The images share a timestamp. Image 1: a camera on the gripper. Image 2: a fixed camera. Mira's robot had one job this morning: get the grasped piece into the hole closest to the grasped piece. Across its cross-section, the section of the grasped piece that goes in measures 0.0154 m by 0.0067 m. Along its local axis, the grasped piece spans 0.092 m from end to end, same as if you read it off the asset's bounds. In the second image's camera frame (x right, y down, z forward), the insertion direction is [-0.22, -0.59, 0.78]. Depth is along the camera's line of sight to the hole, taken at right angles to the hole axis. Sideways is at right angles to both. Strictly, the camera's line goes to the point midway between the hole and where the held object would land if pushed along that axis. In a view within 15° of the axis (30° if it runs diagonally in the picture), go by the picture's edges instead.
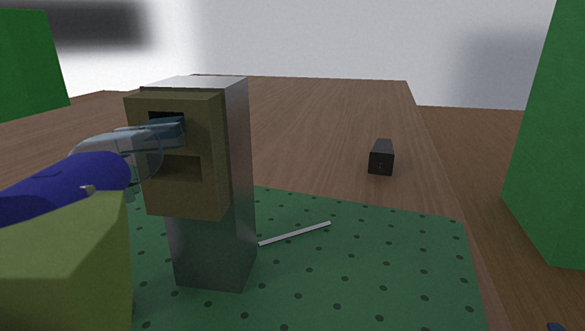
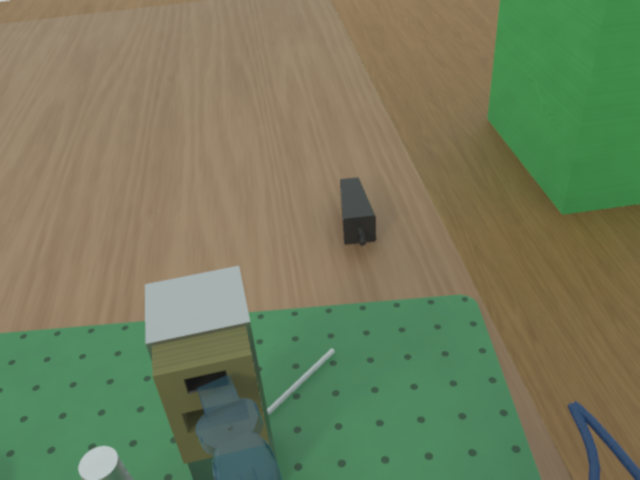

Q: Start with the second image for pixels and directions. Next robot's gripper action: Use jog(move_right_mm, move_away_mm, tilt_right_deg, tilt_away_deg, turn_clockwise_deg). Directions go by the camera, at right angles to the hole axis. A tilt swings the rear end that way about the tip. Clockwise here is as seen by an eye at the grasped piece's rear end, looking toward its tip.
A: jog(-3.4, 0.4, -9, 4, 6)

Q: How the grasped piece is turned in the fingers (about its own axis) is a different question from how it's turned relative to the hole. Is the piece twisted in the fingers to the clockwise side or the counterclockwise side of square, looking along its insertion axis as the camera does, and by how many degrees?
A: the counterclockwise side, 5.5 degrees

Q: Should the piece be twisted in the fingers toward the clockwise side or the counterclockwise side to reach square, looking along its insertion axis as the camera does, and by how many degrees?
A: the clockwise side, 5.5 degrees

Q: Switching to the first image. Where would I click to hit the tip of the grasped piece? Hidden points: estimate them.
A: (170, 123)

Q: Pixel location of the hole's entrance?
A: (167, 121)

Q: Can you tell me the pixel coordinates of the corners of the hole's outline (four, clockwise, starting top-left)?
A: (149, 112), (182, 113), (185, 131), (152, 129)

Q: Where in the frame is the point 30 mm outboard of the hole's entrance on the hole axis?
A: (129, 141)

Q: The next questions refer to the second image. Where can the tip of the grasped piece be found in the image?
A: (215, 385)

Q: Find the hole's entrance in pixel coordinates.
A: (206, 382)

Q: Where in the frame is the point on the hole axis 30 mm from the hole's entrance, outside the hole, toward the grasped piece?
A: (213, 438)

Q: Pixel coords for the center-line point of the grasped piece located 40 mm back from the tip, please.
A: (240, 455)

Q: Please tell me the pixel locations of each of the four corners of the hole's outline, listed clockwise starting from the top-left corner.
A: (185, 380), (224, 371), (228, 384), (189, 392)

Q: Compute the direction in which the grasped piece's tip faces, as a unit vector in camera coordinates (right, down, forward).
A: [-0.38, -0.51, 0.77]

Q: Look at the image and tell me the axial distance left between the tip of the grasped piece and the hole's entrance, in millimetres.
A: 3 mm

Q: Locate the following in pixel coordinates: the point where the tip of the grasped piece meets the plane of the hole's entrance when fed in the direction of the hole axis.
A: (214, 380)

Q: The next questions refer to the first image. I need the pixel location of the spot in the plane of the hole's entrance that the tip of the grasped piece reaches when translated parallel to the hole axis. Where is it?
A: (173, 121)

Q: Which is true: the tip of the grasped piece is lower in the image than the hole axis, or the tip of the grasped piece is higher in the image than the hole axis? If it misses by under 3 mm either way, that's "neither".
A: neither

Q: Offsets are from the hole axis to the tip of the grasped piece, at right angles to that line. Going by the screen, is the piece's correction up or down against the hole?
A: The correction is up on the screen.
